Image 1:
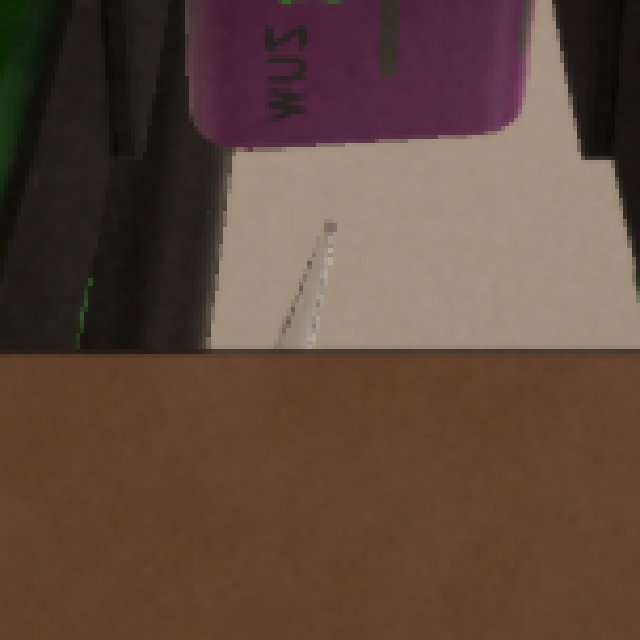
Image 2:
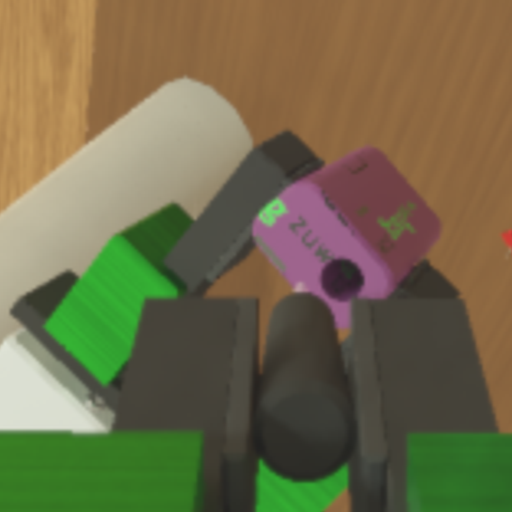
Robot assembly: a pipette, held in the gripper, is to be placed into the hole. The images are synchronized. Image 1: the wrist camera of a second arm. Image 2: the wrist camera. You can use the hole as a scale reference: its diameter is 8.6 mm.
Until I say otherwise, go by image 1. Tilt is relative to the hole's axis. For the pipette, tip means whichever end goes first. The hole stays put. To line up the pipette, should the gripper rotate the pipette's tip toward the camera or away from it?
Rotate the tip 15° away from the camera.

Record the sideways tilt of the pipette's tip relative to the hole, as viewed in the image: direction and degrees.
Right, 6°

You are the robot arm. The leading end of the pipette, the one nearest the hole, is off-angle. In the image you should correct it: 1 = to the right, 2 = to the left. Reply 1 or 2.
2

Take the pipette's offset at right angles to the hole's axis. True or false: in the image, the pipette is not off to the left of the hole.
True
